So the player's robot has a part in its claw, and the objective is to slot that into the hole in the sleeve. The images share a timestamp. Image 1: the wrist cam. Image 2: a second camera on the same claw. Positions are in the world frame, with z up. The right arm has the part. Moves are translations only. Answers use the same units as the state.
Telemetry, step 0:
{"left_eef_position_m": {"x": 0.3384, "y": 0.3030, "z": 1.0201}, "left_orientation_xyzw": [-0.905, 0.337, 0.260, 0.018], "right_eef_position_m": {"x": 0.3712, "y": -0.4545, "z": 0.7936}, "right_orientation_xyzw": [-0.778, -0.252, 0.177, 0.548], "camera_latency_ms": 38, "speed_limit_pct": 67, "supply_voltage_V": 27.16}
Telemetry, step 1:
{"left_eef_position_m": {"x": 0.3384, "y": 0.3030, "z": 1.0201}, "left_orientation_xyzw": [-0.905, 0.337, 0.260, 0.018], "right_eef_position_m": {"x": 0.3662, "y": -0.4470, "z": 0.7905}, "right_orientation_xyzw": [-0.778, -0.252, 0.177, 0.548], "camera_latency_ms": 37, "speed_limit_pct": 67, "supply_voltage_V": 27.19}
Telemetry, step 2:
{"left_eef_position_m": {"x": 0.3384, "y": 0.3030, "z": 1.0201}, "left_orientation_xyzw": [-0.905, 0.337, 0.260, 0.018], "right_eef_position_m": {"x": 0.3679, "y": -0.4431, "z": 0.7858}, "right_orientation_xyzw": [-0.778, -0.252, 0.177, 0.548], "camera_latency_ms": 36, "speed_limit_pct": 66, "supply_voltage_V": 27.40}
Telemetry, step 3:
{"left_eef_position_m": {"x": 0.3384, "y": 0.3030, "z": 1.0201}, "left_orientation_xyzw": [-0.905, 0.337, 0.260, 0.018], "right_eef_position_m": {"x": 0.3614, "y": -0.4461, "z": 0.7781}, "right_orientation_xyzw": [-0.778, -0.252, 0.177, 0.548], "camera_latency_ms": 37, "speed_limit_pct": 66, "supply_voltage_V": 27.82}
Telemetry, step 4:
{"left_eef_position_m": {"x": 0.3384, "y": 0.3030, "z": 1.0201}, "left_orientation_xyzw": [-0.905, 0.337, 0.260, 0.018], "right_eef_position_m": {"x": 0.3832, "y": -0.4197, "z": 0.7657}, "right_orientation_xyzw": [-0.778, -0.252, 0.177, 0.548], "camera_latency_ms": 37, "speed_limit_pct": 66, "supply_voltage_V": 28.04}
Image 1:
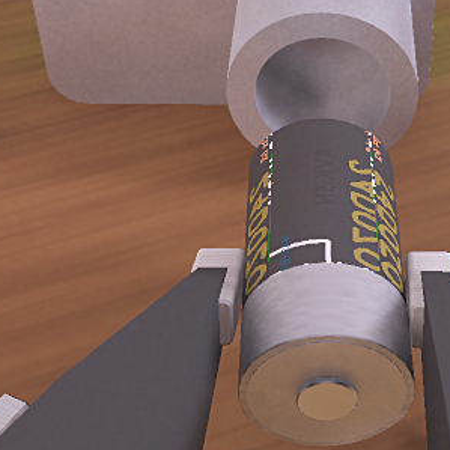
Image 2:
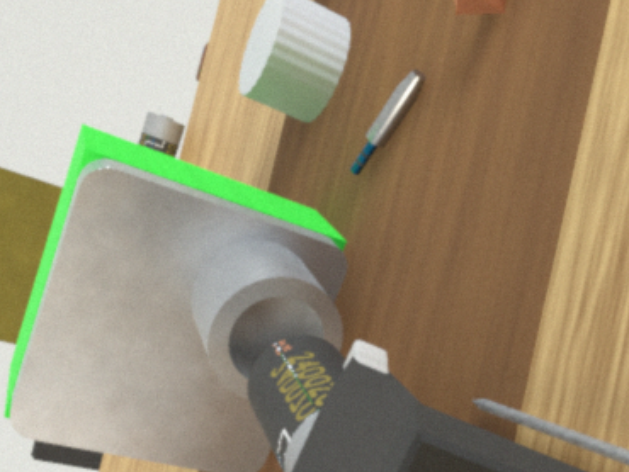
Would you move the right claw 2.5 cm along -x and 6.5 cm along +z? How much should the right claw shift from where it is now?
{"x": -0.0250, "y": 0.0000, "z": 0.0650}
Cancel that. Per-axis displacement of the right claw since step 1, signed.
{"x": 0.0170, "y": 0.0273, "z": -0.0248}
